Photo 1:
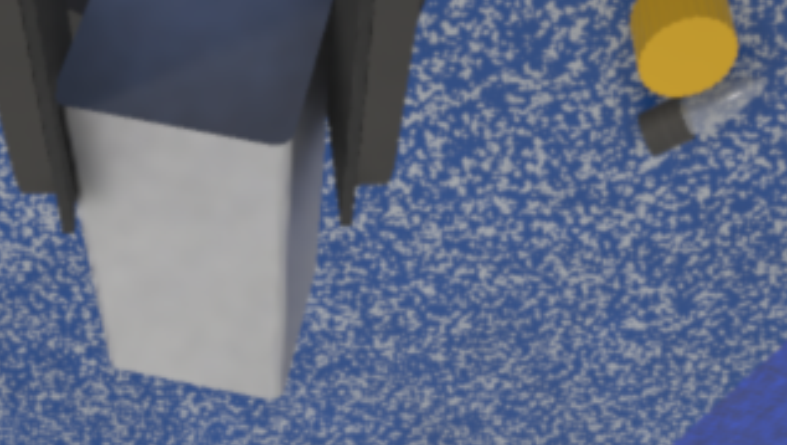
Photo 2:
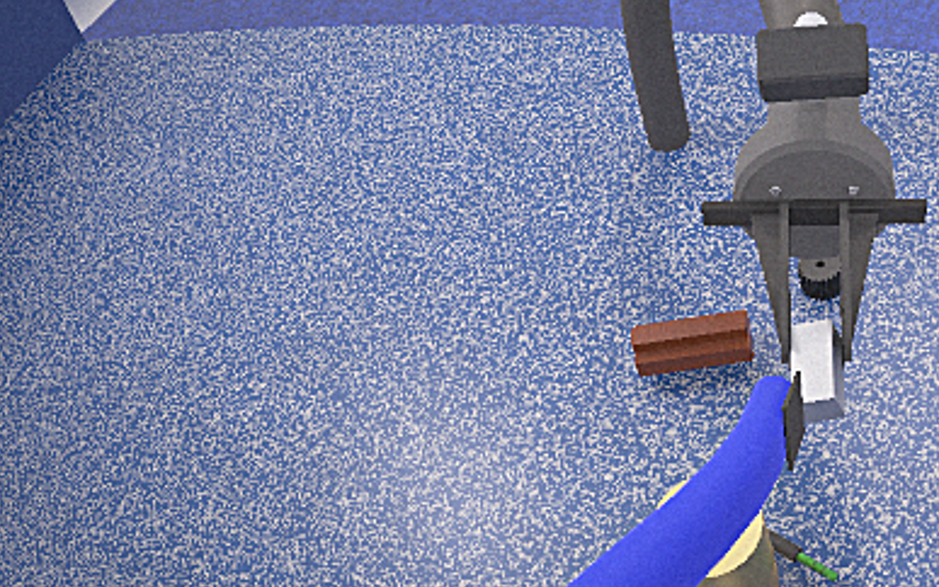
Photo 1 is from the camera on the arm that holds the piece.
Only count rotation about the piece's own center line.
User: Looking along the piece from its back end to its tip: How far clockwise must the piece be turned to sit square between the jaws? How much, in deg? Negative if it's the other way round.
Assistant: -16
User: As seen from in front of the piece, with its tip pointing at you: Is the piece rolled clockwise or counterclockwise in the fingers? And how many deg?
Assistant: counterclockwise, 16°
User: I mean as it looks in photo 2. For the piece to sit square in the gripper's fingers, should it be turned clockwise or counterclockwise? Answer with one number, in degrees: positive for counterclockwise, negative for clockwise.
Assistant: -16
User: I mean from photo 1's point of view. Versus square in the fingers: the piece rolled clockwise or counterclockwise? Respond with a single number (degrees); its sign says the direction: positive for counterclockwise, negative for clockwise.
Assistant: -16
